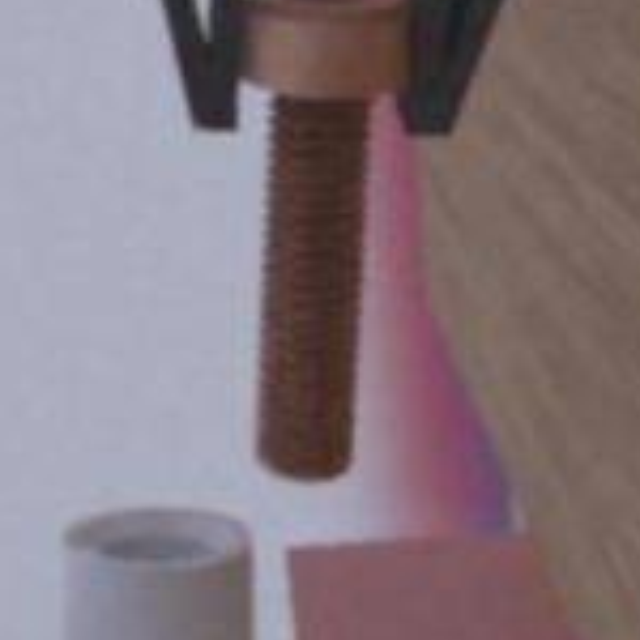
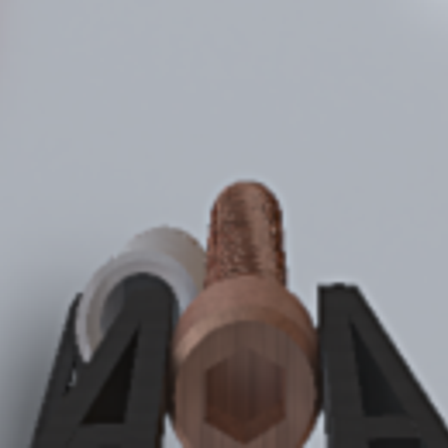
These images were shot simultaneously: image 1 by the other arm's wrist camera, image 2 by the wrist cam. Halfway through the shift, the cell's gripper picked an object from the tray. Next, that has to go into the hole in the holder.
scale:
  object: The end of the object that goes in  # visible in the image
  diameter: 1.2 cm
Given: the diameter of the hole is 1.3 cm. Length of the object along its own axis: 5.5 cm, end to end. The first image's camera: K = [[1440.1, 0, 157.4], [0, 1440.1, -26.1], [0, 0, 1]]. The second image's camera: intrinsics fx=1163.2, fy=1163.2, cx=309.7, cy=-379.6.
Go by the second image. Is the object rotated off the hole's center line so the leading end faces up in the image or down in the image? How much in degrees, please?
14.9° up
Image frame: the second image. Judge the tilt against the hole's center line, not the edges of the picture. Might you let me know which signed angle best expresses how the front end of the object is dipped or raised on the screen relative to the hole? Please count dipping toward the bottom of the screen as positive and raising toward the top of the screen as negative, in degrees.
-14.9°
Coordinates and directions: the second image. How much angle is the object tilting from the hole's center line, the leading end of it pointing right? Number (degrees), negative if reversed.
-1.6
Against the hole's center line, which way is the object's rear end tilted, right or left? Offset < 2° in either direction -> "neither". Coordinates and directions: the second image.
neither
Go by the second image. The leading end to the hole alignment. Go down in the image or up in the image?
Down
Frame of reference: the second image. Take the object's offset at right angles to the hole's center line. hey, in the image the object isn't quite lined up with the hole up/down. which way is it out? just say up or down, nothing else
up
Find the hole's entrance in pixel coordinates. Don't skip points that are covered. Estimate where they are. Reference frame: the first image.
[157, 535]
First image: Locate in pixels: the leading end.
[303, 458]
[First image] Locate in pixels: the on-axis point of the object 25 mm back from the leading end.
[313, 256]
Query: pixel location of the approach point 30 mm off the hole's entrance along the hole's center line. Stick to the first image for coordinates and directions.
[157, 249]
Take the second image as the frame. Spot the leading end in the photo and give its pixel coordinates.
[246, 216]
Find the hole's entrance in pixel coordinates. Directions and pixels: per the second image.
[139, 320]
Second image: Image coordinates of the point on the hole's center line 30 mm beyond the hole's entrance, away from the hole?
[115, 357]
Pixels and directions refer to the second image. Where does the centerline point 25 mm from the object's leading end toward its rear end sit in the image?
[245, 282]
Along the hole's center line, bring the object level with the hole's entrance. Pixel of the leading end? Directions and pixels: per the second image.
[246, 214]
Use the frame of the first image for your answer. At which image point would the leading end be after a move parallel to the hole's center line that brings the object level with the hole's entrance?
[303, 494]
